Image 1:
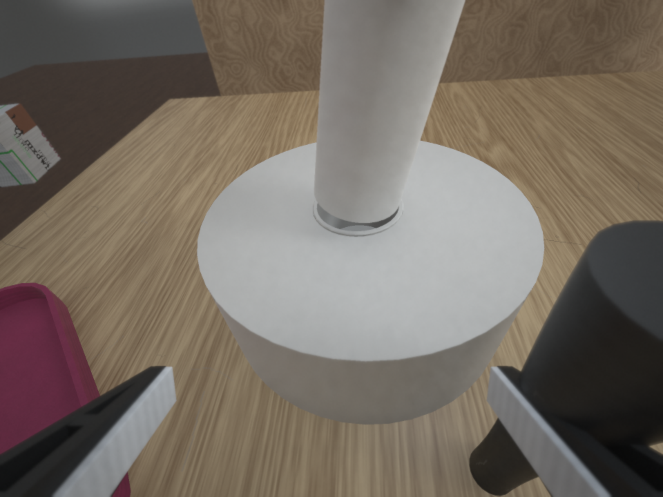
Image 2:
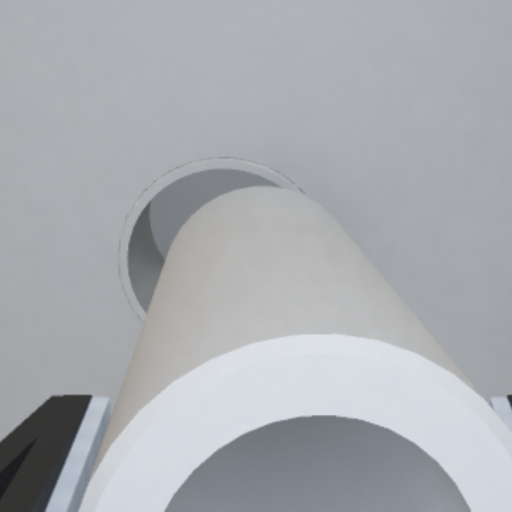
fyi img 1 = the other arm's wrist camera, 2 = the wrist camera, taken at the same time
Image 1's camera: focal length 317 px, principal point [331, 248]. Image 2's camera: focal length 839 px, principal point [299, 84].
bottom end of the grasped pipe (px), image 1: [357, 193]
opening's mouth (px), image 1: [357, 204]
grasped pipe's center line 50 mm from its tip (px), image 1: [384, 46]
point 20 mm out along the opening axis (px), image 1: [356, 162]
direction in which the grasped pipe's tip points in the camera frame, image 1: [-0.09, 0.66, 0.74]
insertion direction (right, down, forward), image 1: [0.08, 0.72, 0.69]
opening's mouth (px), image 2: [223, 261]
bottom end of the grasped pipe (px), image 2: [261, 284]
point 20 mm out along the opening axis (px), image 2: [215, 308]
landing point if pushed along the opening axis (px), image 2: [262, 261]
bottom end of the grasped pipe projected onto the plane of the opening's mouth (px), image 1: [357, 214]
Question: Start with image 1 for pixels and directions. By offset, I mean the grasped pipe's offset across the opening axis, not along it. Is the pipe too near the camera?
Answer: Yes
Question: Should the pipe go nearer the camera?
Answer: No
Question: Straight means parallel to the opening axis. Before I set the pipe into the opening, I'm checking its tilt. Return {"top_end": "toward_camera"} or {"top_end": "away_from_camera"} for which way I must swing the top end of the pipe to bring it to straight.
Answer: {"top_end": "away_from_camera"}
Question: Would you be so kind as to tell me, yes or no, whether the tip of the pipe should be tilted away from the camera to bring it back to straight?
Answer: No
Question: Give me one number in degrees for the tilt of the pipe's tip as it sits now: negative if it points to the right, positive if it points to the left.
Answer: +10°
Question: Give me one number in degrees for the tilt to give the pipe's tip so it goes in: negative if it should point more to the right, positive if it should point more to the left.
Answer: -10°
